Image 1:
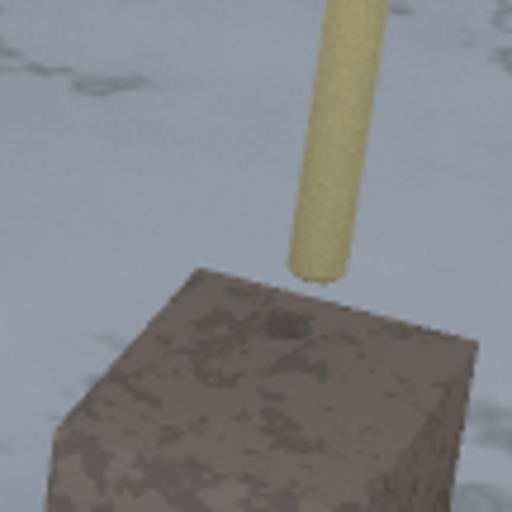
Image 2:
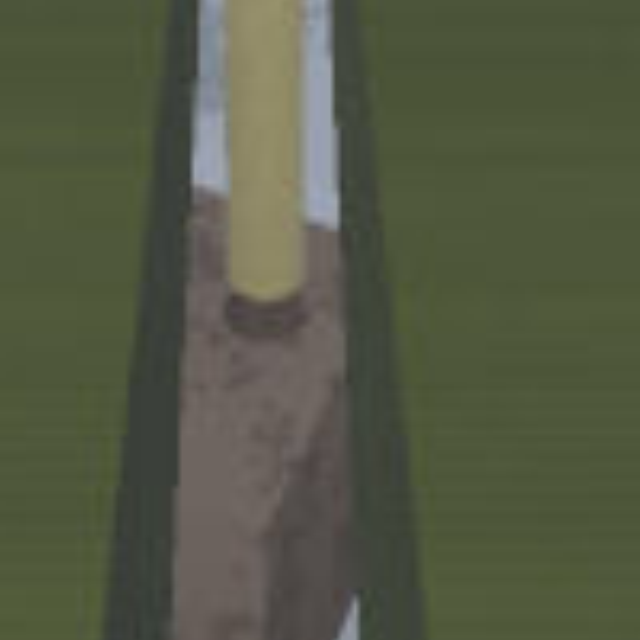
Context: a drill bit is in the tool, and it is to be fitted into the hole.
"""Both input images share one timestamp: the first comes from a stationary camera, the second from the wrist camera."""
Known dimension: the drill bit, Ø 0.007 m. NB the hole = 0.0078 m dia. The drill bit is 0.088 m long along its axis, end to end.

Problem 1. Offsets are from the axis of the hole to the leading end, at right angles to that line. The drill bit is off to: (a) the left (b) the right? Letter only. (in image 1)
b
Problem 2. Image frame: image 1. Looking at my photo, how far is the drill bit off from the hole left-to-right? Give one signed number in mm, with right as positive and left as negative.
+3.4 mm
